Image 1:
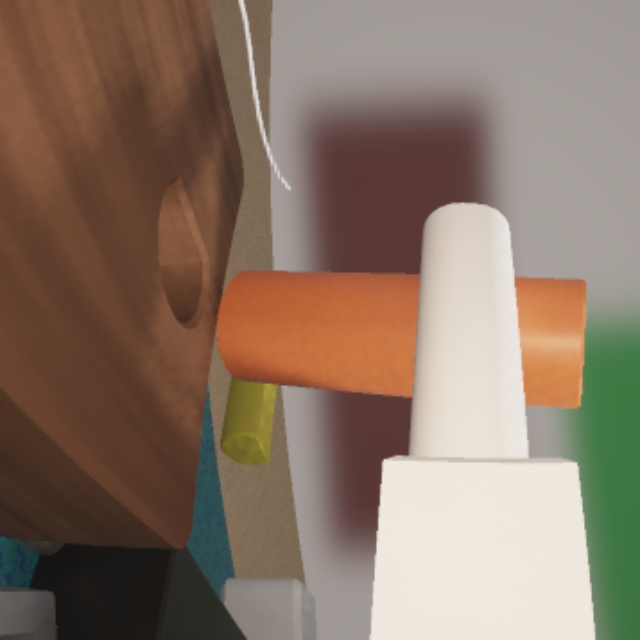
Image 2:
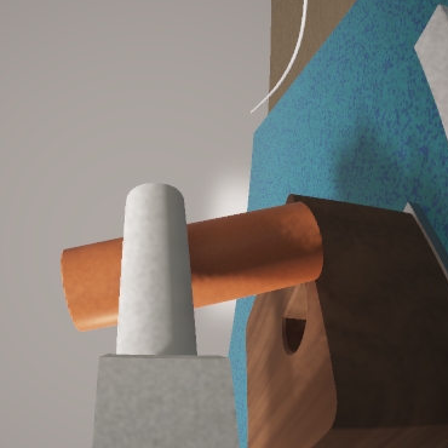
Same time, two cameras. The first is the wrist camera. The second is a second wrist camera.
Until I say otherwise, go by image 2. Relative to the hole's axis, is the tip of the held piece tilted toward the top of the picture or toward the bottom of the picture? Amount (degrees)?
up, 18°
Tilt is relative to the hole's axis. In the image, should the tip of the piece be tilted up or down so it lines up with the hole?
down
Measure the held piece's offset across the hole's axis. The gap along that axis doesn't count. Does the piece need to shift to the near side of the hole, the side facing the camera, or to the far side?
far
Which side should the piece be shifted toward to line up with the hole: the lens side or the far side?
the far side
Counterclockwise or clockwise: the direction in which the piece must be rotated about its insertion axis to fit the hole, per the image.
counterclockwise
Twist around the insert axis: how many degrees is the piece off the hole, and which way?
4°, clockwise
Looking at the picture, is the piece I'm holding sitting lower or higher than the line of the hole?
higher
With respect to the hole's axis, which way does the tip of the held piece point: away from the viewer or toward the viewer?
away
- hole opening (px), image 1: (186, 252)
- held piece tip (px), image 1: (246, 325)
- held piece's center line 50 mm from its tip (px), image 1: (504, 339)
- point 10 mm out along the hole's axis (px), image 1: (246, 247)
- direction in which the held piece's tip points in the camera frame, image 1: [-0.98, -0.04, 0.21]
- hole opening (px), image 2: (293, 315)
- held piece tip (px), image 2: (305, 240)
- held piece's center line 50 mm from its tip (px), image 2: (122, 280)
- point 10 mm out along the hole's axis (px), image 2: (262, 313)
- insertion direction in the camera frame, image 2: [0.99, 0.11, -0.07]
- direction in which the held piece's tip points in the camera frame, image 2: [0.98, -0.20, 0.02]
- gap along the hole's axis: 3.5 mm
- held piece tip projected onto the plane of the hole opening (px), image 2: (317, 242)
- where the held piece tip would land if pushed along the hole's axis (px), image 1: (229, 326)
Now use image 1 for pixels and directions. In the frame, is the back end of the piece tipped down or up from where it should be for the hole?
down
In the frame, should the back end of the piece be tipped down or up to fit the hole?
up
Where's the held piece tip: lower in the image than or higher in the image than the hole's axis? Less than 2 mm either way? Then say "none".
lower
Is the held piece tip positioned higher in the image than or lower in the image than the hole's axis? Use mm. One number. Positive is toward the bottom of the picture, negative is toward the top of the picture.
13.5
